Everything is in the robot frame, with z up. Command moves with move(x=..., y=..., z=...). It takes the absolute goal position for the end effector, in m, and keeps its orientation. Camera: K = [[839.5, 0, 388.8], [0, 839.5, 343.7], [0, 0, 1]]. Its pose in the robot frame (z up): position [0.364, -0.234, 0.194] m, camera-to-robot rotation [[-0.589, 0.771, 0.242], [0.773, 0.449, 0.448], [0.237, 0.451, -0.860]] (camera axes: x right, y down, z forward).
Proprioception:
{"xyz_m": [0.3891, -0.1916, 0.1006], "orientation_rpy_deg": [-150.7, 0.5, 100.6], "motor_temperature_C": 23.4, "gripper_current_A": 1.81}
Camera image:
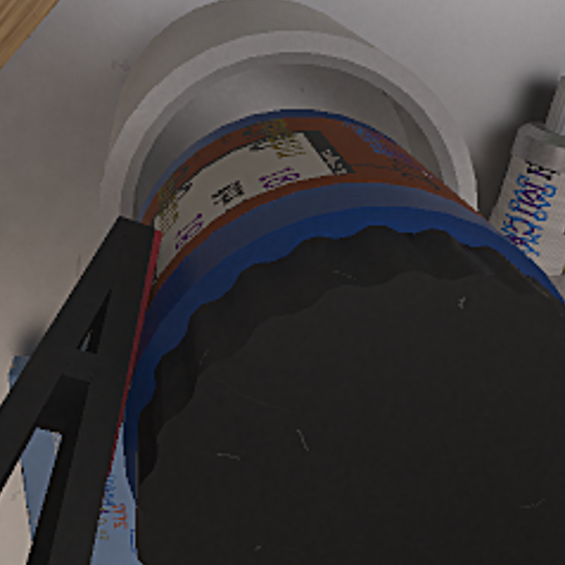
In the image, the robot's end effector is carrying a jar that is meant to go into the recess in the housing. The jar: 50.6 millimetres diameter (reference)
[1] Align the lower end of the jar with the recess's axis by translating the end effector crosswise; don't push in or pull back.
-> move(x=0.3863, y=-0.1908, z=0.1006)
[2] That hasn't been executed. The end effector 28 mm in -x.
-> move(x=0.3611, y=-0.1916, z=0.1006)
